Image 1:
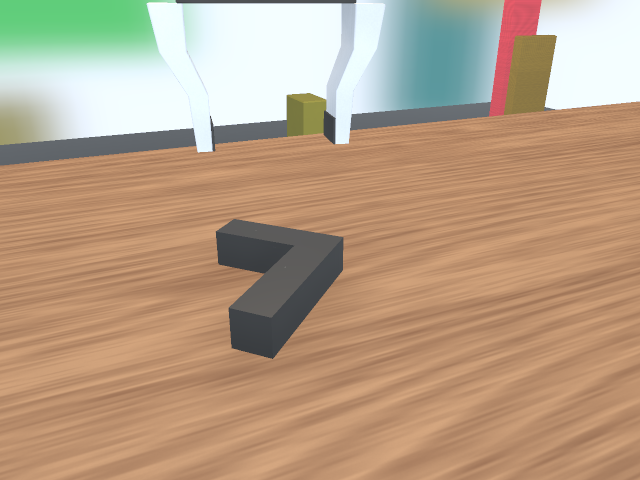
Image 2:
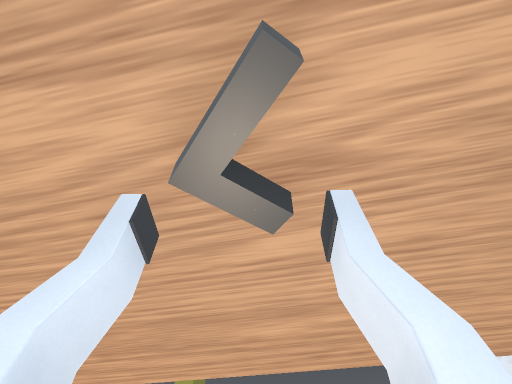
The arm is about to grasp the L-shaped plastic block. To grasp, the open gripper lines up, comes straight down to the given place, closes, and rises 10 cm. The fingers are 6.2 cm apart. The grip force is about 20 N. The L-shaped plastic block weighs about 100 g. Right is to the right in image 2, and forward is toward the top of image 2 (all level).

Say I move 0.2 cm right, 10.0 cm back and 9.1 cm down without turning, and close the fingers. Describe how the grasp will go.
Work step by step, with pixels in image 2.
Open fingertips: [213, 230] and [290, 228]
Their height above the table: 1.5 cm
Way in: clear.
The fingers overlap it by 1.1 cm from their tips.
They only catch its edge, so the first finger pushes it aside.
Answer: A finger catches its edge, and pushes it aside.
